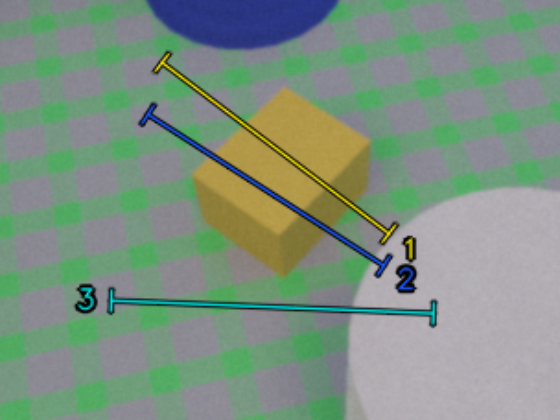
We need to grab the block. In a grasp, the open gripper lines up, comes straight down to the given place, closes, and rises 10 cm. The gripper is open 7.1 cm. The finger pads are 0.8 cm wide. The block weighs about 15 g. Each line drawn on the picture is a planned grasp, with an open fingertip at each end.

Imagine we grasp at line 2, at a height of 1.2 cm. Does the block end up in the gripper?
Yes
